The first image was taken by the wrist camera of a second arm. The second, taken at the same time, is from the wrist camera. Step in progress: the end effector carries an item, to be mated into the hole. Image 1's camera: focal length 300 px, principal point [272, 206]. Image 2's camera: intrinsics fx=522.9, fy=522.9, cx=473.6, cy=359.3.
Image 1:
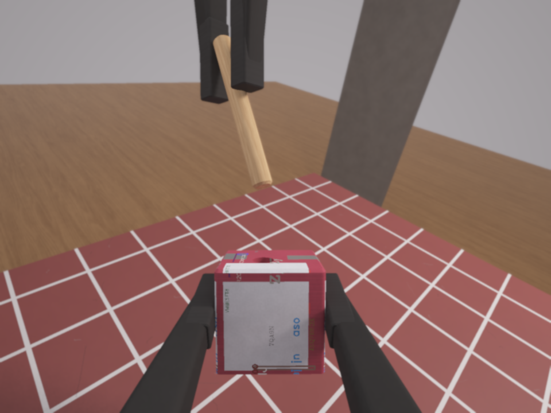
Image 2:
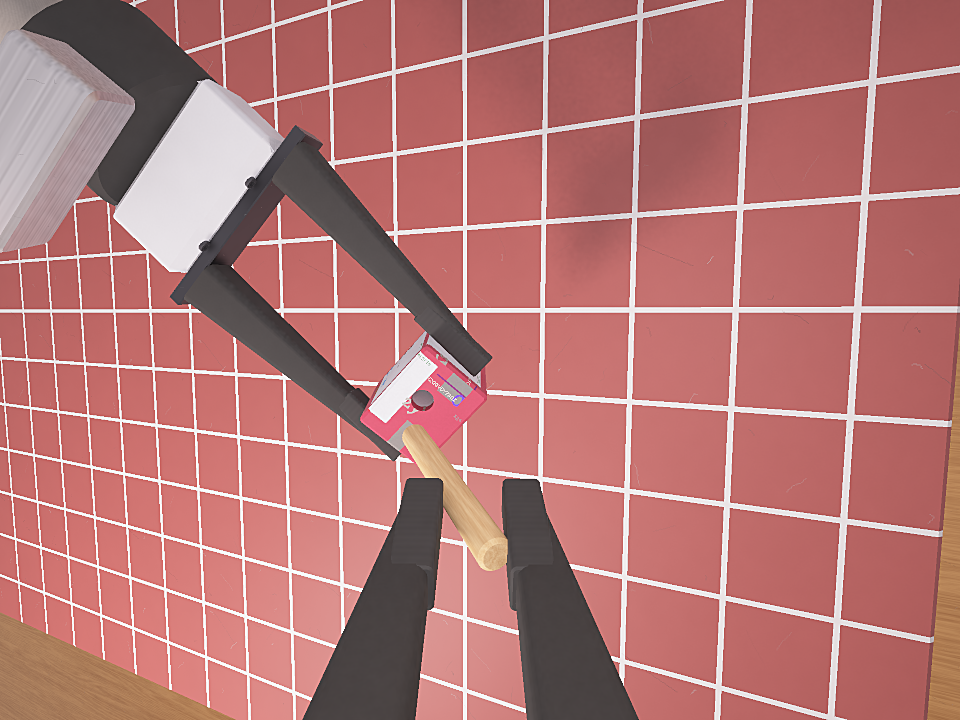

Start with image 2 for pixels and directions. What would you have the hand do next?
Tilt the item's rear end 20° to the left and 7° further from the camera, pivoting on its leading end. Then push it straight in.
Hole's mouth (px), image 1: [263, 260]
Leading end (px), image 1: [263, 186]
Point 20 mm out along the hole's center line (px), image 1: [262, 212]
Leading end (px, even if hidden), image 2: [413, 434]
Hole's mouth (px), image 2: [422, 400]
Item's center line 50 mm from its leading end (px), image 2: [465, 510]
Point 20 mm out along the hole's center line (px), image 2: [417, 421]
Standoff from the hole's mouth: 31 mm
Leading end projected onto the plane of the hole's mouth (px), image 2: [422, 400]
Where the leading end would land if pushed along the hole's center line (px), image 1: [263, 260]
